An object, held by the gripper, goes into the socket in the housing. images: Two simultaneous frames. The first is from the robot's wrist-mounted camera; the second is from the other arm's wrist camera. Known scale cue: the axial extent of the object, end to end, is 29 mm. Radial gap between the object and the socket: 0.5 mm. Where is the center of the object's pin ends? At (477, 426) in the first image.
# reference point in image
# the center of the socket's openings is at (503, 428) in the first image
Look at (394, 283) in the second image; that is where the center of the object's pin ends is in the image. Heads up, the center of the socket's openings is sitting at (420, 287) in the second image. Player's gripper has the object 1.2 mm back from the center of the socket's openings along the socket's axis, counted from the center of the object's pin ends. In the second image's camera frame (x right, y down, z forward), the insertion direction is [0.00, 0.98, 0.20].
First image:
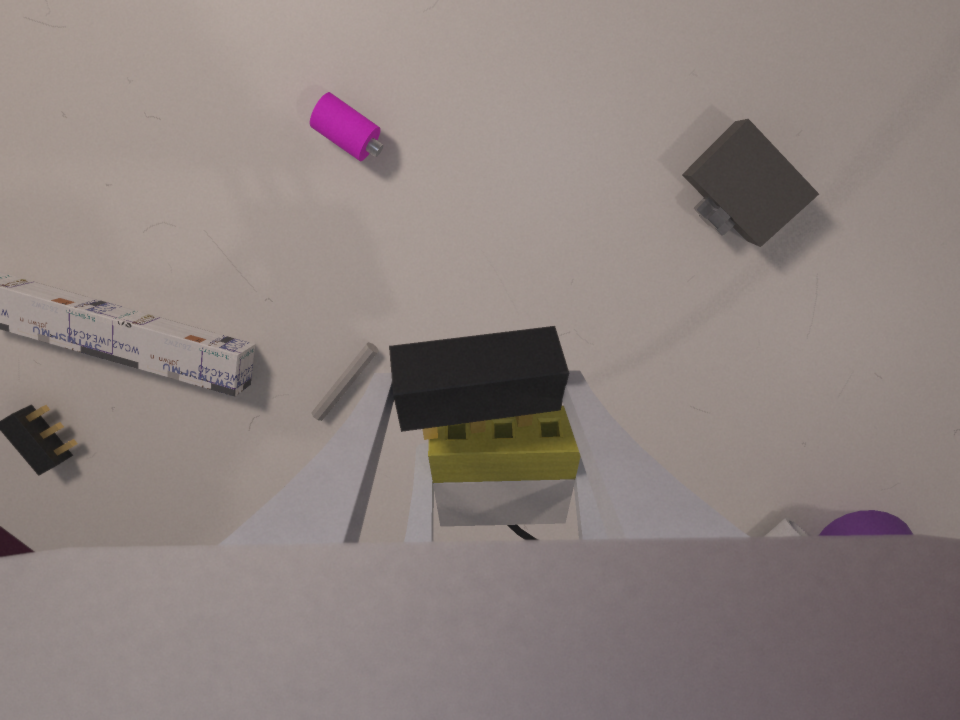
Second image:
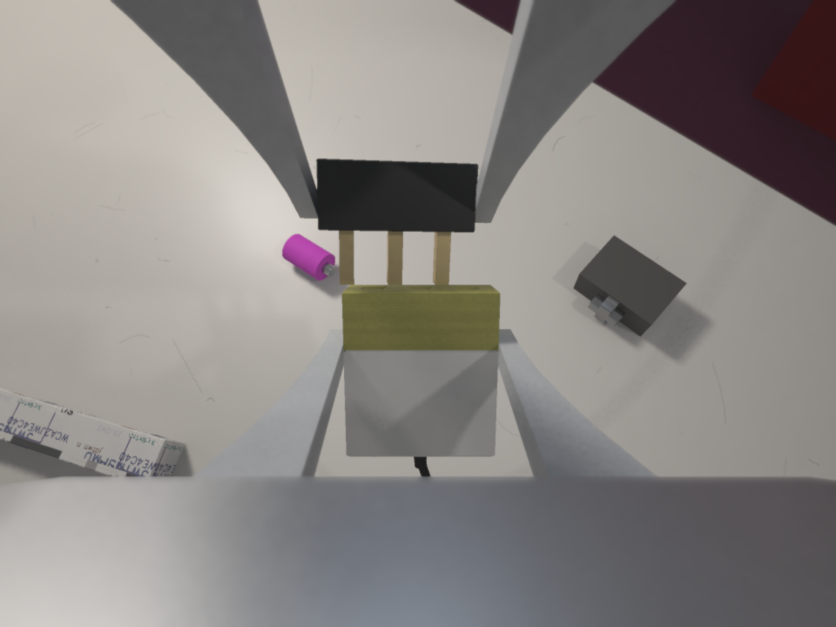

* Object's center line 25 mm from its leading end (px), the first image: (477, 370)
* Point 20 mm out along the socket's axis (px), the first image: (504, 380)
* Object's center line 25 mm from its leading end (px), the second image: (396, 181)
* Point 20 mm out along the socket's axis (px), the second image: (420, 207)
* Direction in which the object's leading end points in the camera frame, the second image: [-0.03, 0.96, 0.26]
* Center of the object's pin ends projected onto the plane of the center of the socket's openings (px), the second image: (394, 287)
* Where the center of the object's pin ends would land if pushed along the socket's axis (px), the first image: (477, 429)
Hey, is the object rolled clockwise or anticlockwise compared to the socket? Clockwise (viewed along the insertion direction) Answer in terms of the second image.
Anticlockwise
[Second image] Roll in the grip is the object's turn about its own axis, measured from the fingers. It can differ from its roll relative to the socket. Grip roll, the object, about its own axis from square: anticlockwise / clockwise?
Anticlockwise
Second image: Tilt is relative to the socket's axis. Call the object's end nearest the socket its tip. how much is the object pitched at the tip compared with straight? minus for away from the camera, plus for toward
-4°
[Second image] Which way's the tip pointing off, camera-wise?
Away from the camera.
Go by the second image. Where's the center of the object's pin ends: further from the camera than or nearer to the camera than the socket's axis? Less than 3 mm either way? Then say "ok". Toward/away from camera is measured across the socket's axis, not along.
ok
